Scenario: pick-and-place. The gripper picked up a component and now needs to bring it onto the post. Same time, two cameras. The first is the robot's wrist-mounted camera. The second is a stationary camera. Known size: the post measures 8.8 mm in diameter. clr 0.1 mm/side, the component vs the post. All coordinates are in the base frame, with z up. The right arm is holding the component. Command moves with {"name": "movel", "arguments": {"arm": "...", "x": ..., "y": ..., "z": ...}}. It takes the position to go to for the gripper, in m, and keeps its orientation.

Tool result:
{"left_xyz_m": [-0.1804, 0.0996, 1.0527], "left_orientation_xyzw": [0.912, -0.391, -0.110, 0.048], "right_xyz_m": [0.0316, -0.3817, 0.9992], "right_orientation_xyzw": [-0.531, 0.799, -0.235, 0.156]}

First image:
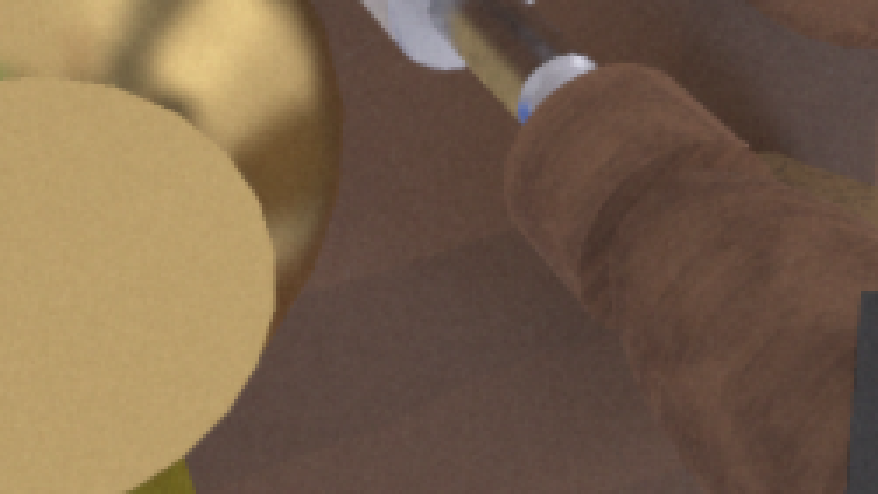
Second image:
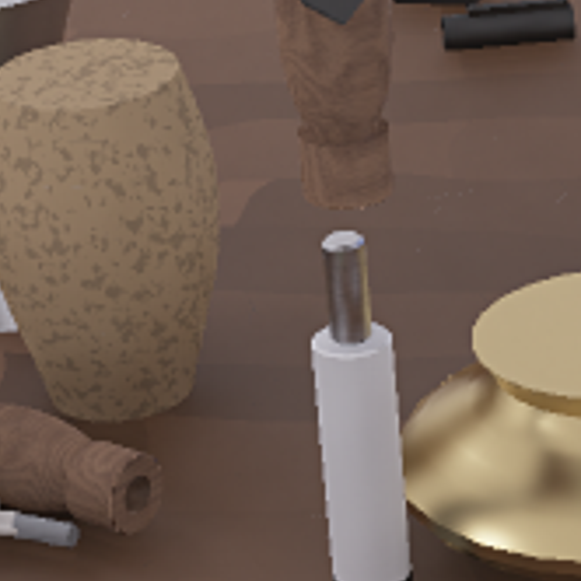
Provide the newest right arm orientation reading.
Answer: [-0.531, 0.799, -0.235, 0.156]

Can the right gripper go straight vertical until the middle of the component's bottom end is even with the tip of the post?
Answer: {"name": "movel", "arguments": {"arm": "right", "x": 0.0316, "y": -0.3817, "z": 0.9884}}
